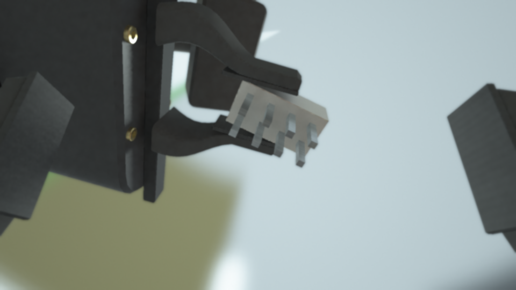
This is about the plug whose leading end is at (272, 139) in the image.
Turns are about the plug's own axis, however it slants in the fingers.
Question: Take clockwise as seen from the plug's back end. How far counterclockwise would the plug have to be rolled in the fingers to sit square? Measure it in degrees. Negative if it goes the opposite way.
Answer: -10
